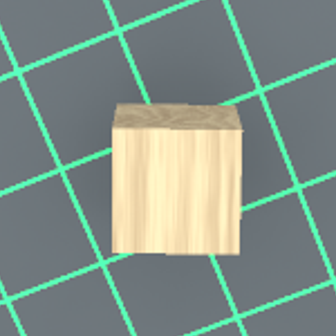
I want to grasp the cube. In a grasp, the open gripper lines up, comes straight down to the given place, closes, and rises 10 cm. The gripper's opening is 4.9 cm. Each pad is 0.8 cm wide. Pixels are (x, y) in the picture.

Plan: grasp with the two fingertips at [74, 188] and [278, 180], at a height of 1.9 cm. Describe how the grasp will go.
It's held firmly, and lifts cleanly.
